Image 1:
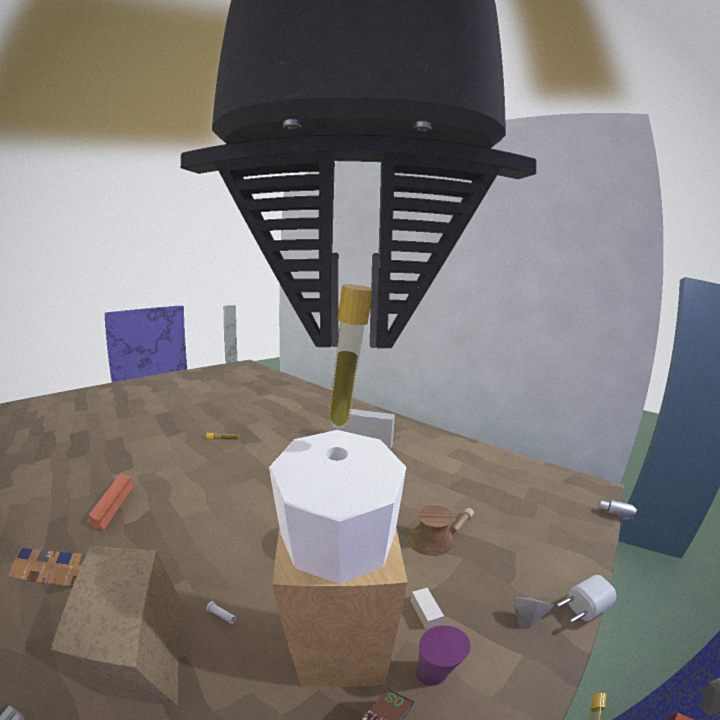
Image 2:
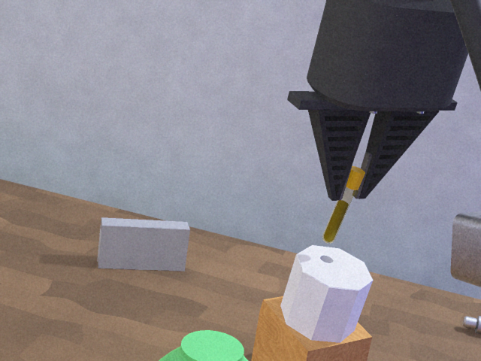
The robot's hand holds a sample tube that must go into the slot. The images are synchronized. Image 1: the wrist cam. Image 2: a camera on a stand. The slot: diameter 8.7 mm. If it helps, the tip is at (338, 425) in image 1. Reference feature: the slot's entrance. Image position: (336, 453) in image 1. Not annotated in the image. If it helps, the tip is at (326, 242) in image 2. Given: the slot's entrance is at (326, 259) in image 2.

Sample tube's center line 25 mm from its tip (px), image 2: (340, 208)
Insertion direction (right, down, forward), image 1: [-0.05, 0.93, 0.38]
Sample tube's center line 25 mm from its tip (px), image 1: (346, 366)
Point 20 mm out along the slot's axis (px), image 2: (335, 232)
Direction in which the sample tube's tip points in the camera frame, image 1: [-0.15, 0.91, 0.38]
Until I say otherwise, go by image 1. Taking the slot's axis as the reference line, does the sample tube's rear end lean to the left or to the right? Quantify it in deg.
Right, 5.8°
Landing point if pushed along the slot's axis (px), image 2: (322, 254)
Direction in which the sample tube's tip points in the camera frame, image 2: [-0.31, 0.87, 0.39]
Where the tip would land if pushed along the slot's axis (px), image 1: (337, 445)
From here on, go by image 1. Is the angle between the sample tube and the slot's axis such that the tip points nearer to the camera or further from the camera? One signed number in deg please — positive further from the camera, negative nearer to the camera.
0.7
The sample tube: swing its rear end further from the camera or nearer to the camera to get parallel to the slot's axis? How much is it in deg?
Further, 0.7°
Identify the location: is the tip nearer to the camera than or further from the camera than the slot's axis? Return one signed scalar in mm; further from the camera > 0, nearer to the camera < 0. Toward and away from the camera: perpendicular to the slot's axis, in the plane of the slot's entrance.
5.2
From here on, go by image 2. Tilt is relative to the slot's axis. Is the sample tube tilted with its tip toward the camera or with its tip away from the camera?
It's tilted 3.6° with its tip toward the camera.
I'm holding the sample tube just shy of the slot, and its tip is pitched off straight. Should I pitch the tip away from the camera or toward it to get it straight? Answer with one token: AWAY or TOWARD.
AWAY
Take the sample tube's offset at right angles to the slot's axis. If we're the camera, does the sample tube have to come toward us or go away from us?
toward us
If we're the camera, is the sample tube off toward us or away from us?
away from us
